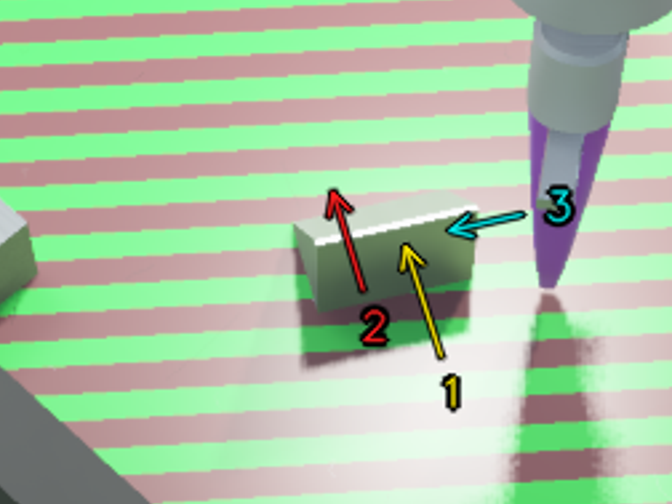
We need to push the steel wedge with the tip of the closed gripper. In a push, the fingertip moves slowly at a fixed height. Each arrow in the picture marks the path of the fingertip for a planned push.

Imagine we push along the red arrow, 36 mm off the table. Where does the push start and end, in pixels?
From [363, 290] to [333, 192]

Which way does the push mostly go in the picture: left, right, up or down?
up

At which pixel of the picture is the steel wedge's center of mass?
[386, 241]

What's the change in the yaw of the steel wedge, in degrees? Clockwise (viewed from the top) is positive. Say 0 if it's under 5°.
43
